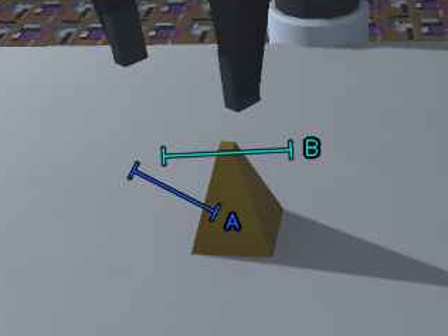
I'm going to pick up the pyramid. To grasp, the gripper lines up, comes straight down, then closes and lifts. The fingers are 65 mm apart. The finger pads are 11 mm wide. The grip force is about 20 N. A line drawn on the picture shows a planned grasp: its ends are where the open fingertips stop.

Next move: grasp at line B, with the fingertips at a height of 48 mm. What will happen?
It's held firmly, and lifts cleanly.
